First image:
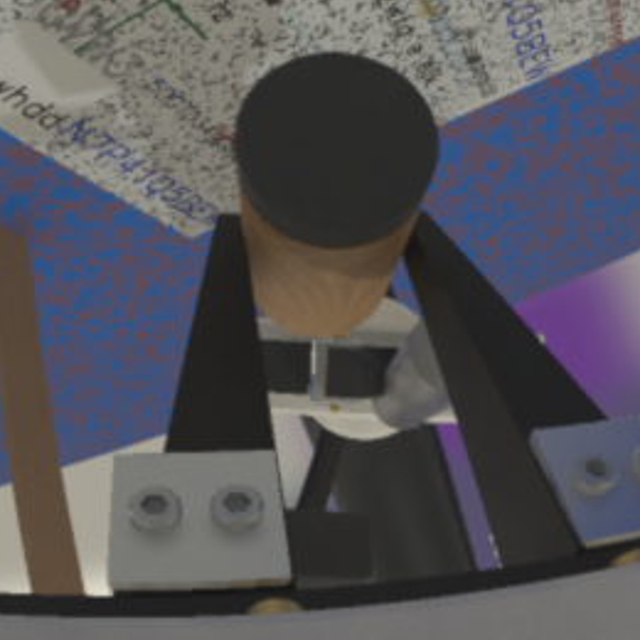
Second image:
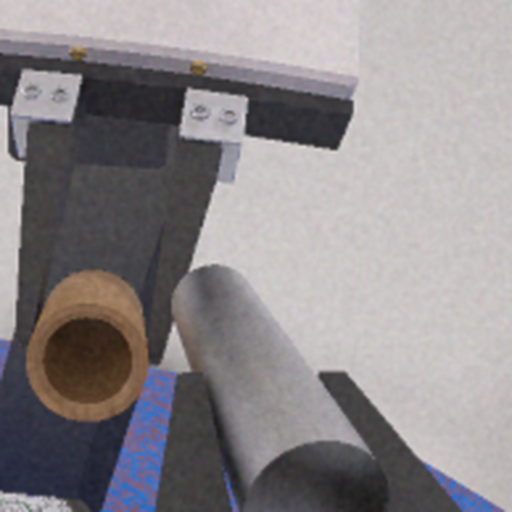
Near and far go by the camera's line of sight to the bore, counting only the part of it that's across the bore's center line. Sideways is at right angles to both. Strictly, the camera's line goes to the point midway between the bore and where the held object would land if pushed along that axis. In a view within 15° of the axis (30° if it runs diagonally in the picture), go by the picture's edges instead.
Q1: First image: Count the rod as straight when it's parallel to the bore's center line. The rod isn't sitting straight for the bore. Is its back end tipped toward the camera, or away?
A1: Away
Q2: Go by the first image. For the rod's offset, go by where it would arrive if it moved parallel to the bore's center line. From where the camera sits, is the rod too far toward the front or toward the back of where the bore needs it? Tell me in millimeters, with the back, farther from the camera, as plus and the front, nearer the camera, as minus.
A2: -2.1 mm
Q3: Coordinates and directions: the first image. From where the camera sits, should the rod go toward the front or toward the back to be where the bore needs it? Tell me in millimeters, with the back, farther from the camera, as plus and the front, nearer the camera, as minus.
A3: +2.1 mm
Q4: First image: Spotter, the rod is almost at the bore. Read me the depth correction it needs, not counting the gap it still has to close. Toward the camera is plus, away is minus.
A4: -2.1 mm
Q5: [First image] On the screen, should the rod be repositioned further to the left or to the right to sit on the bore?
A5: It should be repositioned further to the left.
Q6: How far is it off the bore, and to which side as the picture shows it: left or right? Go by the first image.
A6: 31.7 mm to the right
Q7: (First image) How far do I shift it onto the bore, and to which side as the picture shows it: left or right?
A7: 31.7 mm to the left
